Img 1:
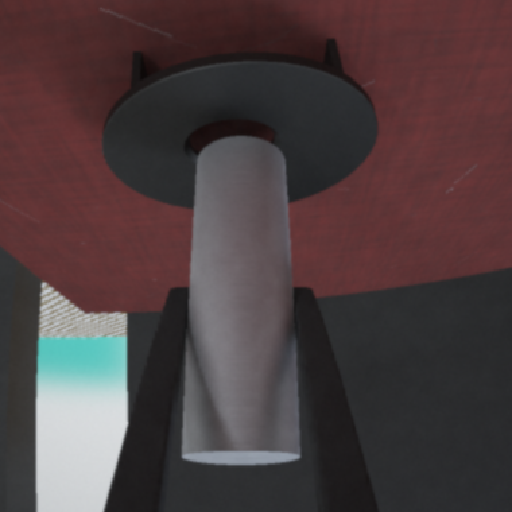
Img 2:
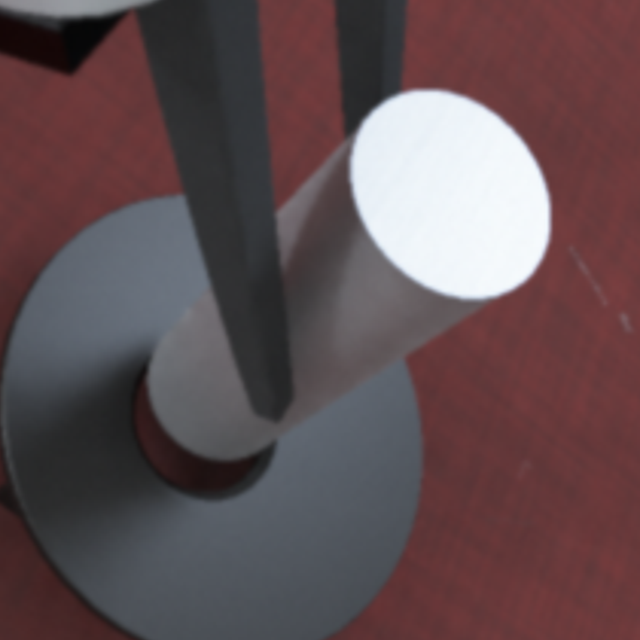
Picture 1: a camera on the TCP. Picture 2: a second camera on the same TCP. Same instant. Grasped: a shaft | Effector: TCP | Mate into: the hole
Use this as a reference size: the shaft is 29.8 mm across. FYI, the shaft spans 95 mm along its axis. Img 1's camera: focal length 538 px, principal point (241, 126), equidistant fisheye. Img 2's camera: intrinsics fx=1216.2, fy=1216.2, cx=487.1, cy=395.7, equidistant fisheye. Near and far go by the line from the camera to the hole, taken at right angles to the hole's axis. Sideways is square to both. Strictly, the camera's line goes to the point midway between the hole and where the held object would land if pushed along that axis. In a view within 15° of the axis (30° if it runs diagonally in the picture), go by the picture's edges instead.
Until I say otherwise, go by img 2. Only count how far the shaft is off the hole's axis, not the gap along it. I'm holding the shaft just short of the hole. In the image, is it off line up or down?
up

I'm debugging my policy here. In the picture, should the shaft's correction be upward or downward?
Downward

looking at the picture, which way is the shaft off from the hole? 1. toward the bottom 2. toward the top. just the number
2

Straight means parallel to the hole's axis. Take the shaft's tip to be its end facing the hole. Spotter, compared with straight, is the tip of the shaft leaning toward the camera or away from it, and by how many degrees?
Away from the camera, 8°

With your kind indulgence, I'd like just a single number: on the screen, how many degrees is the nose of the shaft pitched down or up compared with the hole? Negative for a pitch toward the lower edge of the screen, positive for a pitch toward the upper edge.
-5°

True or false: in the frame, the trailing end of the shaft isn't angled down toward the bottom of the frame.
True

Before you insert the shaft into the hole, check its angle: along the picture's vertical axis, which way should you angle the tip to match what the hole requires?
Up
